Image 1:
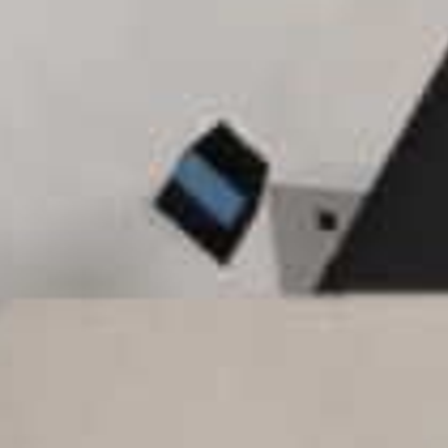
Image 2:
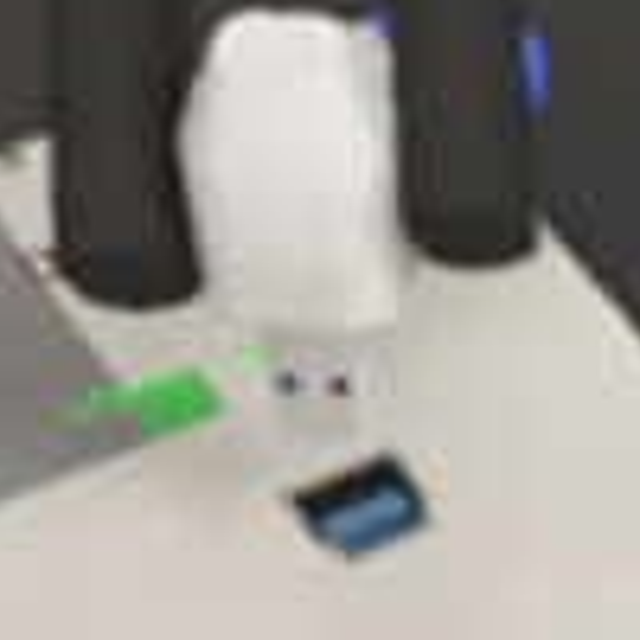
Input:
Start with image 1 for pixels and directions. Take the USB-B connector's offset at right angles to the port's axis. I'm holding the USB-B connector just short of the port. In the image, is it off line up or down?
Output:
down
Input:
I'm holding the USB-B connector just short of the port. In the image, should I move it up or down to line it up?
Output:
up
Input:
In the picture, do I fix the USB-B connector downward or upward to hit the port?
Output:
Fix it upward in the picture.
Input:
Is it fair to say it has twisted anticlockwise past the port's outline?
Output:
No
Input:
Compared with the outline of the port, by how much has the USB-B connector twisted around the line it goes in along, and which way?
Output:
Clockwise, 37°.
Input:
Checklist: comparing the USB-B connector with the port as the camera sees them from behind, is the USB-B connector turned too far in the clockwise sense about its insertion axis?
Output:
Yes
